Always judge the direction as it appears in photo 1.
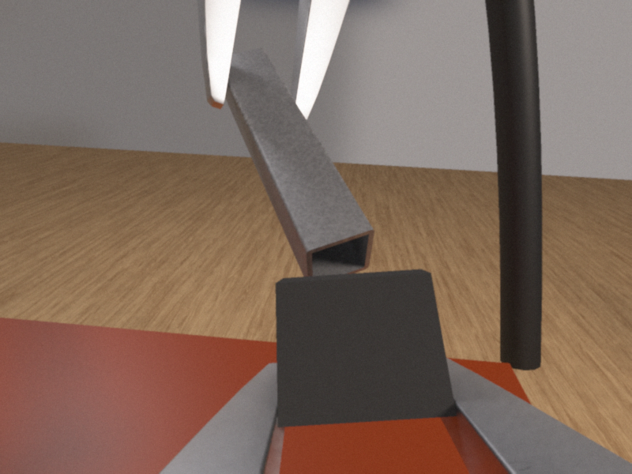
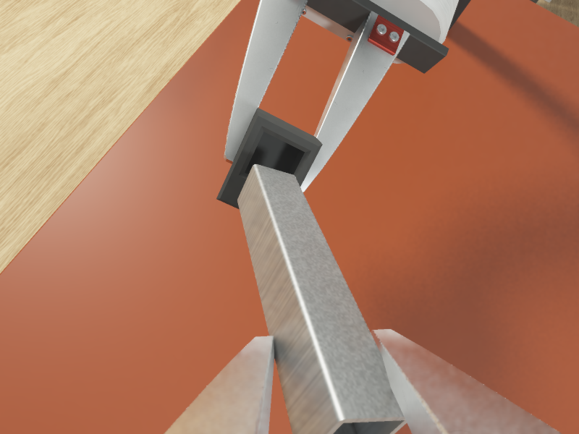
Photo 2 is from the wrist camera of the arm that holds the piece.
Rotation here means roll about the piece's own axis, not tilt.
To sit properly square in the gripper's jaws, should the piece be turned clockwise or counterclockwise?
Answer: clockwise
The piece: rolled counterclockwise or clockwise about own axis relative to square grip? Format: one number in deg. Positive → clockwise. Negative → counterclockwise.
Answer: -28.9
